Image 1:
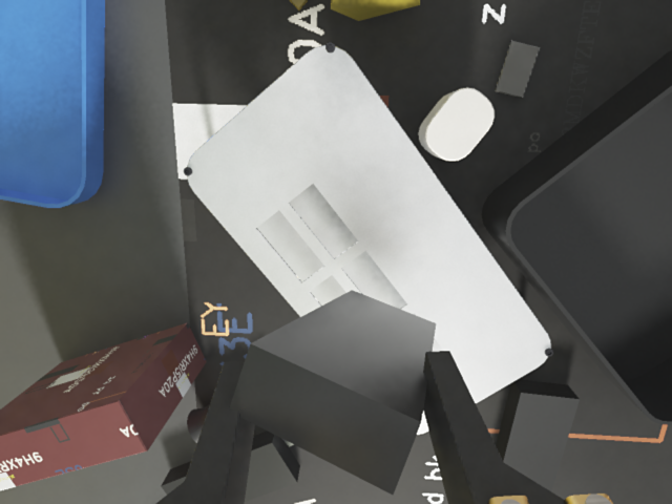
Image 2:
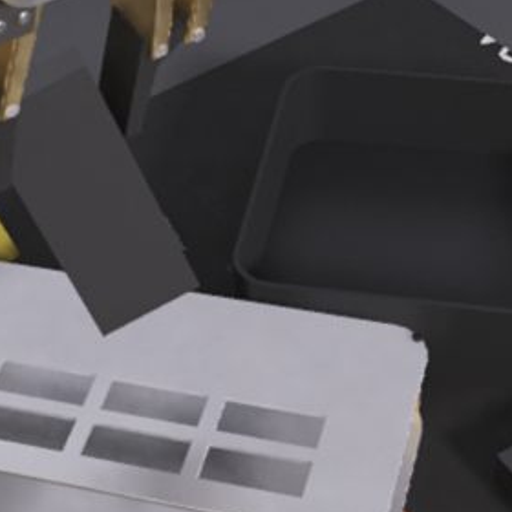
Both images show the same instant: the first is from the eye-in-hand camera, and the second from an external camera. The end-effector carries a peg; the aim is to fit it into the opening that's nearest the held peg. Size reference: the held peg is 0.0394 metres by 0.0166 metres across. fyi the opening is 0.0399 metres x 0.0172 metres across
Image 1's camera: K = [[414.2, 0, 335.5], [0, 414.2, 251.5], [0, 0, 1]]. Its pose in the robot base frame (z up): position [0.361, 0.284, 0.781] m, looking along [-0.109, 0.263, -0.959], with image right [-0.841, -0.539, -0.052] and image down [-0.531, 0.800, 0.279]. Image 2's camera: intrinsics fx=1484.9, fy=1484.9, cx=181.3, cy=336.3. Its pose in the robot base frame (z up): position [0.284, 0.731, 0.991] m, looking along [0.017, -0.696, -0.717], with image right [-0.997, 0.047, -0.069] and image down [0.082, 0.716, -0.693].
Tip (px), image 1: (386, 323)
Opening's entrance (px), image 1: (374, 286)
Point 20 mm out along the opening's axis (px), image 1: (376, 300)
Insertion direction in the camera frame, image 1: [0.05, -0.28, 0.96]
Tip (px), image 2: (145, 299)
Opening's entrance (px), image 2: (154, 401)
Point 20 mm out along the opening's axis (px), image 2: (149, 366)
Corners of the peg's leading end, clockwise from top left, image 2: (92, 312), (187, 262), (200, 286), (103, 337)
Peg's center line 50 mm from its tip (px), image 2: (88, 196)
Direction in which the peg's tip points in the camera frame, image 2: [0.38, 0.69, 0.62]
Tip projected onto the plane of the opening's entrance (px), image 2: (157, 394)
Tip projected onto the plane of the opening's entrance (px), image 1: (380, 282)

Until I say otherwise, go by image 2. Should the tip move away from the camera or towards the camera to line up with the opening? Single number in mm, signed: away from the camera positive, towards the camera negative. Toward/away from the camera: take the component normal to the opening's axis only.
-3.8

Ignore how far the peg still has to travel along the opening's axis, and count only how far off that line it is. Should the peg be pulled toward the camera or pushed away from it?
pulled

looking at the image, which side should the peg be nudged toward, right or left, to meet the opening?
left

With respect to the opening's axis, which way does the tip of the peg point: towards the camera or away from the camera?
Towards

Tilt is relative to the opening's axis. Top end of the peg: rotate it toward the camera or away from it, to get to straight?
Toward

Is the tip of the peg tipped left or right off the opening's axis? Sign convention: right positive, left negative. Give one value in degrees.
18

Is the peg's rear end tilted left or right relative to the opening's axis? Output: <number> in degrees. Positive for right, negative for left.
-18

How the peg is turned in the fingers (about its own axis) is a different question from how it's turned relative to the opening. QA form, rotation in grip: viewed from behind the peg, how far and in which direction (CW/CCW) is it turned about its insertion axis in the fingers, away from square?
22° CW

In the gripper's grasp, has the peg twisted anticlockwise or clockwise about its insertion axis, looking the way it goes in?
Clockwise

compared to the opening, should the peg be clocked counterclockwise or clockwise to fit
clockwise

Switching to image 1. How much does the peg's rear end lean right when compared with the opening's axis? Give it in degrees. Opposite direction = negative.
-10

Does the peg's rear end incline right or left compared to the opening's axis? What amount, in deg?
Left, 10°

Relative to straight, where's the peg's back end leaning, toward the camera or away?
It's leaning toward the camera.

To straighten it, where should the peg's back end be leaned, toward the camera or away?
It should be leaned away from the camera.

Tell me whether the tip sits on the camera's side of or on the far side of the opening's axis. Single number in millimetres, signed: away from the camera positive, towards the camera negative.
-2.0

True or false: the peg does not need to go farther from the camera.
False
